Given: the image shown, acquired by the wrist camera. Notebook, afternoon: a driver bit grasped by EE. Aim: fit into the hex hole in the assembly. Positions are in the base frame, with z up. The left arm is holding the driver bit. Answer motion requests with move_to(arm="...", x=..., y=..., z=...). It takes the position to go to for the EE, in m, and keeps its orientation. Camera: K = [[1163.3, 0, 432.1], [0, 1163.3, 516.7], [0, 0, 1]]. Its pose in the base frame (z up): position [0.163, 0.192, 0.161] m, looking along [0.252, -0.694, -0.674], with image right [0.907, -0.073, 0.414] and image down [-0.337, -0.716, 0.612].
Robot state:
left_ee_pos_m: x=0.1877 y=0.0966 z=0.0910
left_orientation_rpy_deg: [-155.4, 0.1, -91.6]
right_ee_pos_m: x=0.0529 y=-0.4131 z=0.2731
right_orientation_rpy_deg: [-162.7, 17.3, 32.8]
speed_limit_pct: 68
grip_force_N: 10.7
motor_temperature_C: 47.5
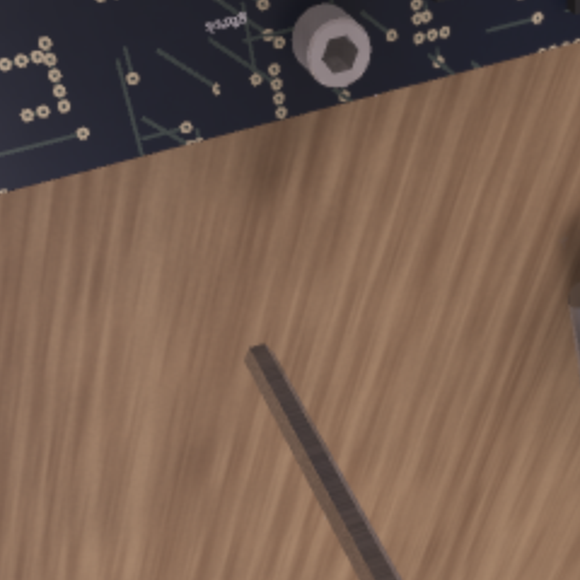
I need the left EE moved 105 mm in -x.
move_to(arm="left", x=0.0827, y=0.0966, z=0.0910)
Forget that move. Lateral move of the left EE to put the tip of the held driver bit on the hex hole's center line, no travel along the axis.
move_to(arm="left", x=0.2085, y=0.1311, z=0.0910)
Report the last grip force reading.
10.7 N
